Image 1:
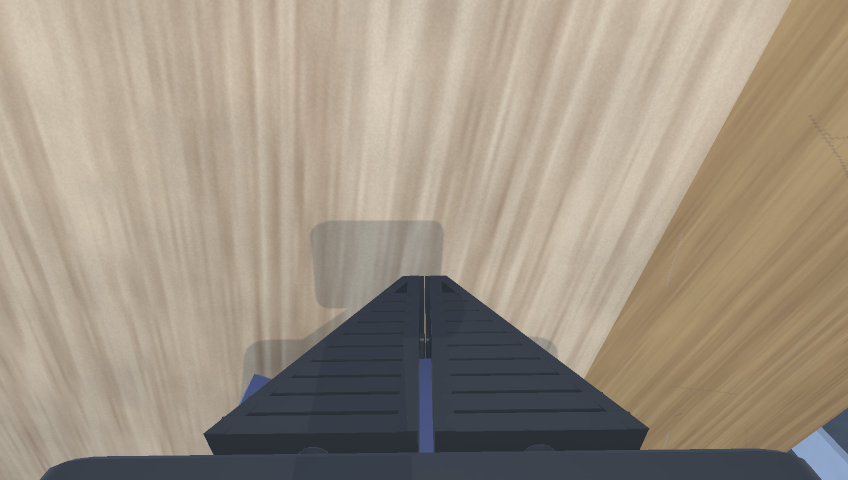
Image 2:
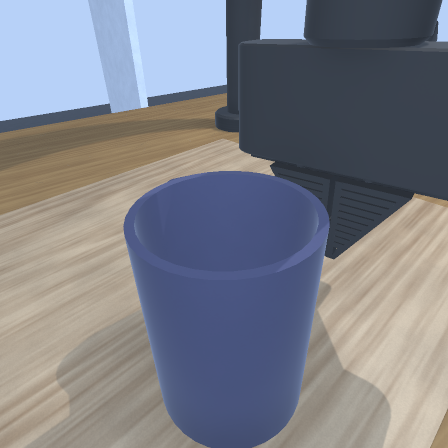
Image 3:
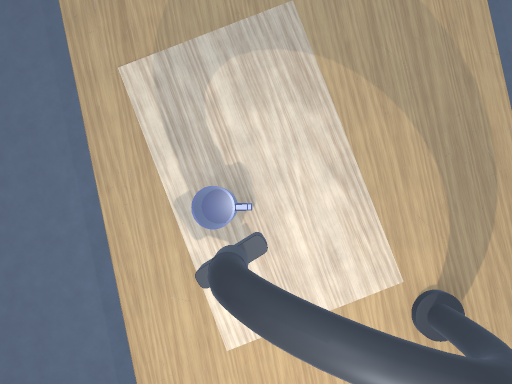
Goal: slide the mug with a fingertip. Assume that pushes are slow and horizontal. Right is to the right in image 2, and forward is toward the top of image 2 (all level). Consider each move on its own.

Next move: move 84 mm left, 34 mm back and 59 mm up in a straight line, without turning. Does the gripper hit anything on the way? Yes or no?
Yes

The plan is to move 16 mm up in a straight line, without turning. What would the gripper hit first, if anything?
Nothing
